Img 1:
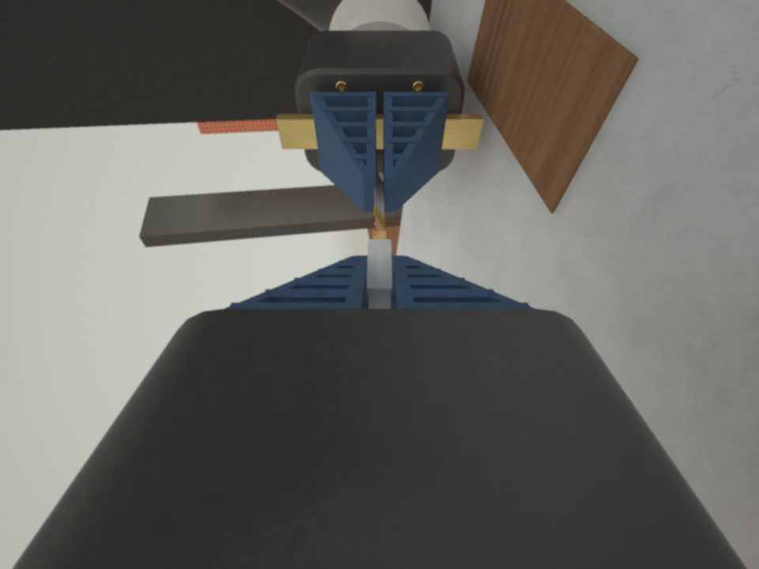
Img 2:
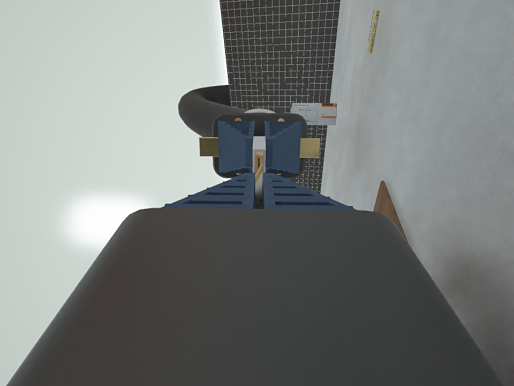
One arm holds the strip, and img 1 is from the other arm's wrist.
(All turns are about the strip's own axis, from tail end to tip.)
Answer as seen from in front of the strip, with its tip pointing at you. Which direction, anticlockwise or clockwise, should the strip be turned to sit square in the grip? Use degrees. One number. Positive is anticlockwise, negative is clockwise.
-25
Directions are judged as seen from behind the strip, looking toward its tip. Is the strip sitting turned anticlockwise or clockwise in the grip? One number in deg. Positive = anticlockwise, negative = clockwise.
-25
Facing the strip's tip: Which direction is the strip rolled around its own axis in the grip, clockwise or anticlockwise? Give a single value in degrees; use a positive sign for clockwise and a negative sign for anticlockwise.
-25
